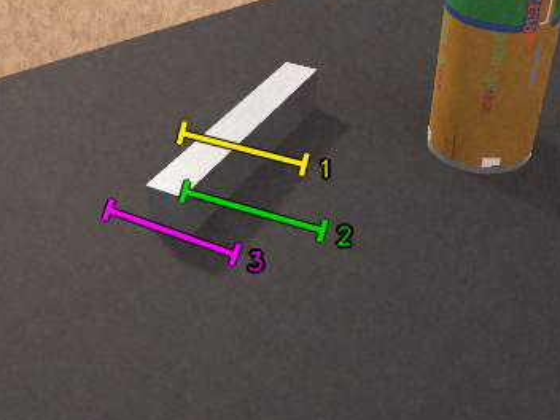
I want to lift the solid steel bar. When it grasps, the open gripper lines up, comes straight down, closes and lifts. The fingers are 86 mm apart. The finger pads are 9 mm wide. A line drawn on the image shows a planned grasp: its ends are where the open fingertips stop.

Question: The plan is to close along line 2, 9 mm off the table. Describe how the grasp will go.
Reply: A finger hits the solid steel bar on the way in.
